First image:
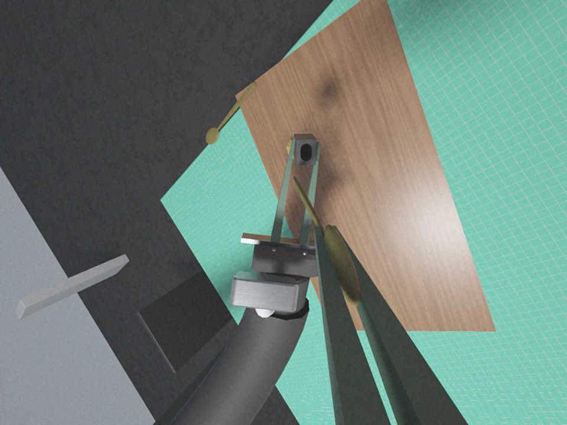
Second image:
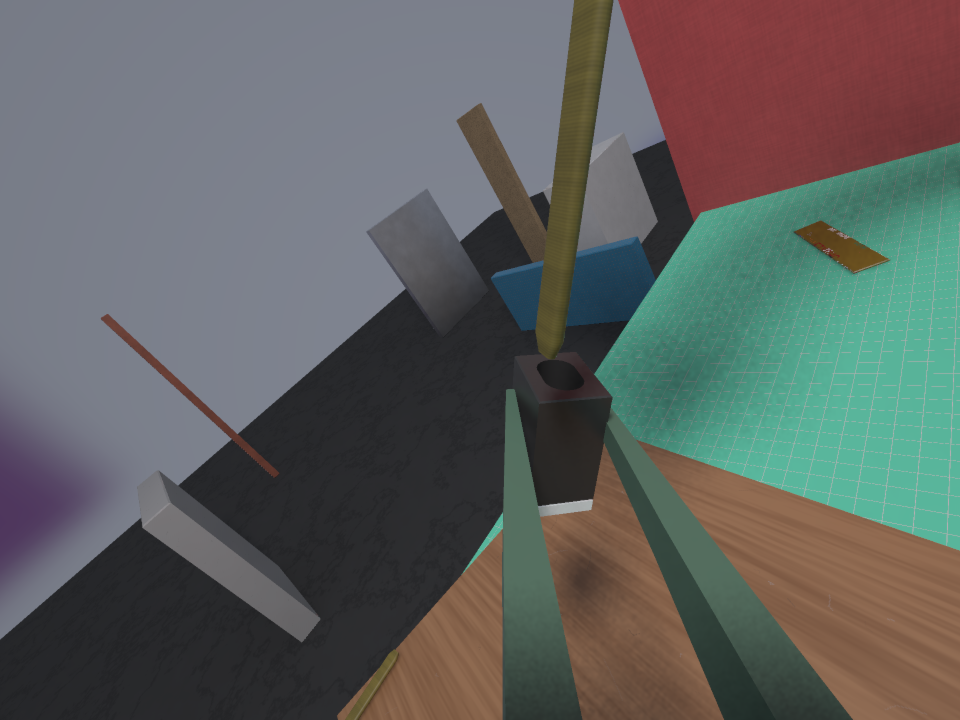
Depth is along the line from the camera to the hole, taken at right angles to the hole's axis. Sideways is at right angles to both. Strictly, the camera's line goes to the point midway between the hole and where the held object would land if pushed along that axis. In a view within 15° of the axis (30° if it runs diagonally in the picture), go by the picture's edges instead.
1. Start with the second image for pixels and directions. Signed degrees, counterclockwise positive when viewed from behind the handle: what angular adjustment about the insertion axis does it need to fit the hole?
-9
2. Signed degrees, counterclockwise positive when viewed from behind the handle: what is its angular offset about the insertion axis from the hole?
+9
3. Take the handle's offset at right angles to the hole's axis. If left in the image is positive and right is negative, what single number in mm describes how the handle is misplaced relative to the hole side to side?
+4 mm
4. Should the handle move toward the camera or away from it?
away
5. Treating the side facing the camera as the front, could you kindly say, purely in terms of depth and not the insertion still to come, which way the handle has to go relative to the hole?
Toward the back
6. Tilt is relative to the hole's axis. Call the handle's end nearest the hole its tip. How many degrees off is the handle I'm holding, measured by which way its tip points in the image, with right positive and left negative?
-2°
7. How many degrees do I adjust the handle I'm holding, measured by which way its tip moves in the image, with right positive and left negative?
2°
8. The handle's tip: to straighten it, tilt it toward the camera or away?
Away, by 5°.
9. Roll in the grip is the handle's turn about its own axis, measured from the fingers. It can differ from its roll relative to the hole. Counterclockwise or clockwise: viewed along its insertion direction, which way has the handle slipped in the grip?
It has slipped counterclockwise in the grip.
